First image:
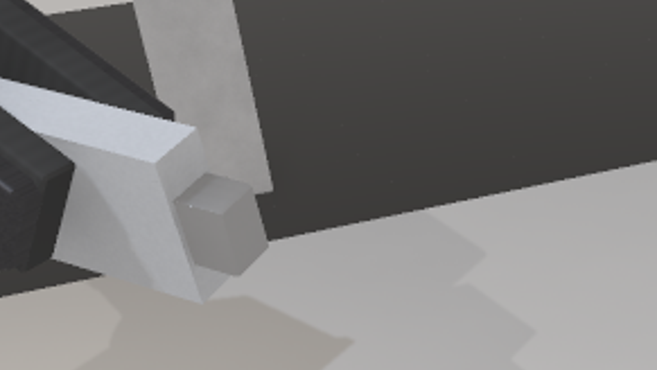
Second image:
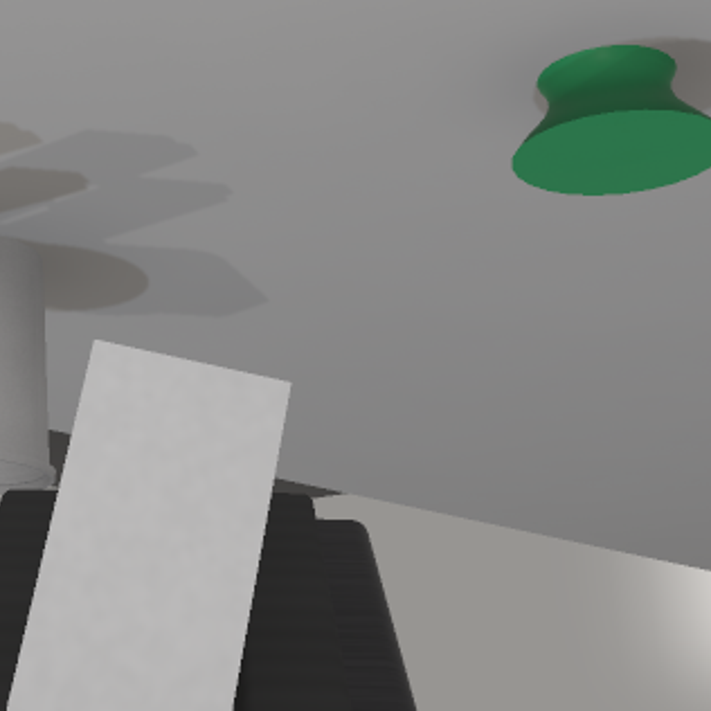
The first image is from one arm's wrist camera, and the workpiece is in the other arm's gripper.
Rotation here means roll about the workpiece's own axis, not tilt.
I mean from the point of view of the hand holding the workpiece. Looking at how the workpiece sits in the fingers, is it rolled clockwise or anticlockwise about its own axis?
Clockwise

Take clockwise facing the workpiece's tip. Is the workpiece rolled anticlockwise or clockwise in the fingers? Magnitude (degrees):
Anticlockwise, 12 deg

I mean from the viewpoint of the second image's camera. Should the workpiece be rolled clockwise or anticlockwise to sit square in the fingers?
Anticlockwise

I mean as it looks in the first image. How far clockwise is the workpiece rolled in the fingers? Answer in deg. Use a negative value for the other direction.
-12
